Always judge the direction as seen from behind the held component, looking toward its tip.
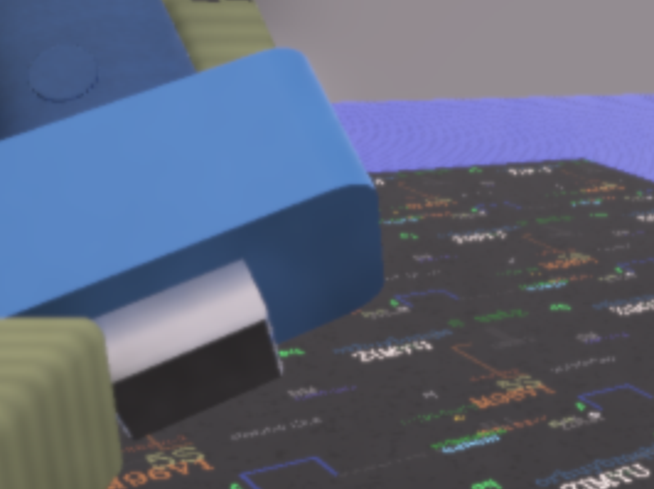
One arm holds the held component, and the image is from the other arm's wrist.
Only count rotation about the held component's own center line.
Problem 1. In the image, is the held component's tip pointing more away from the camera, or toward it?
toward
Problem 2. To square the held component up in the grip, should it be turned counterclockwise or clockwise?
counterclockwise
